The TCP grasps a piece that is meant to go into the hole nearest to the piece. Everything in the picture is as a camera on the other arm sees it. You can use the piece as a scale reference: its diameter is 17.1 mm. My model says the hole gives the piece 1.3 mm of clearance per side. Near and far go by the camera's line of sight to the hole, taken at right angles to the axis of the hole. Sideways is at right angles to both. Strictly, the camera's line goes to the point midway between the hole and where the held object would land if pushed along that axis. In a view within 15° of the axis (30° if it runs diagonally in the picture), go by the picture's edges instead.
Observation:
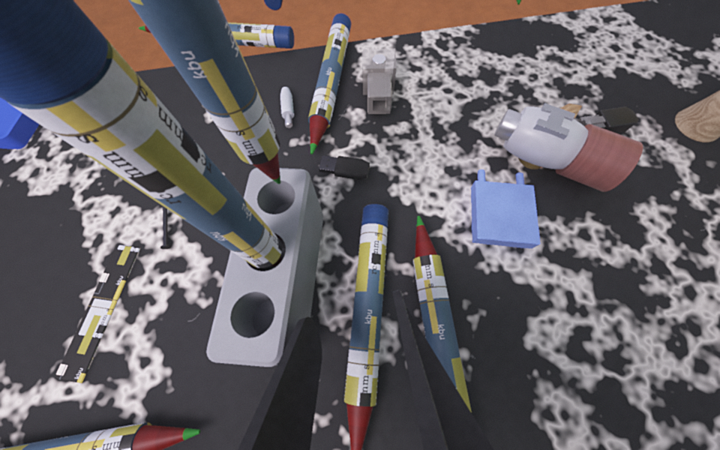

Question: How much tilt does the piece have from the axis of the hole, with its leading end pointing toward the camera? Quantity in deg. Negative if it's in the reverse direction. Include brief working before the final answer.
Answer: Leading end at [279, 182]
50 mm back along its center line: [236, 107]
If it were straight, that would be at [236, 106]
The difference has a component of 0.5 px toward the camera
At about 2.34 px/mm, that's 0.5 / 2.34 = 0.2 mm
Its rear end leans asin(0.2 / 50) = 0° that way
Final answer: 0

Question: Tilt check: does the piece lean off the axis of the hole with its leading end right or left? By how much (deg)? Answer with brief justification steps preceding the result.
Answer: Leading end at [279, 182]
50 mm back along its center line: [236, 107]
If it were straight, that would be at [236, 106]
The difference has a component of 0.9 px left
At about 3.1 px/mm, that's 0.9 / 3.1 = 0.3 mm
Its rear end leans asin(0.3 / 50) = 0° that way
Final answer: 0°

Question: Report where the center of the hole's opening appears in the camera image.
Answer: [276, 196]

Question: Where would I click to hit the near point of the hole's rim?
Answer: [284, 211]

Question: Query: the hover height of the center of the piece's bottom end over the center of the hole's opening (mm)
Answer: 10.2

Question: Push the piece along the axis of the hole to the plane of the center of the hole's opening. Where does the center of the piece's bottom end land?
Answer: [284, 192]
